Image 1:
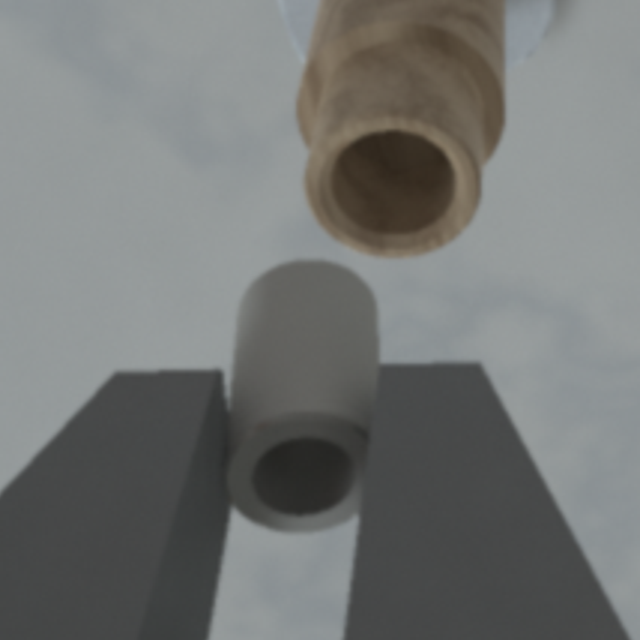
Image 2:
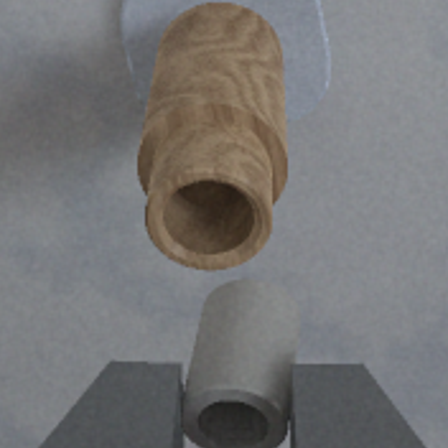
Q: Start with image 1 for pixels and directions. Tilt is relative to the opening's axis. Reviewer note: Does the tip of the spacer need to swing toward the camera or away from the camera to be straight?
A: The tip needs to swing 2° toward the camera.
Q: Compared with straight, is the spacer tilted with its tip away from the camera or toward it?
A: It's tilted with its tip away from the camera.
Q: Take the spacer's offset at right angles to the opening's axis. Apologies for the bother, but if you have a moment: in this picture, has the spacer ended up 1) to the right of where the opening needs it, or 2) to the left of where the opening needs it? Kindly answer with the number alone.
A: 2
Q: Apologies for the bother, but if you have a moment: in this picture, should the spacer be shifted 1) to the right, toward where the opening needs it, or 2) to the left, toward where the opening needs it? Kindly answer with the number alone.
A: 1
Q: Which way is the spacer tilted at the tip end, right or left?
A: Left
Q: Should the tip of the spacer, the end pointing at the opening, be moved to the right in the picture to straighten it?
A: Yes
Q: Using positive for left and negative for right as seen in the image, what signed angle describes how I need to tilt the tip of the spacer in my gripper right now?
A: -5°
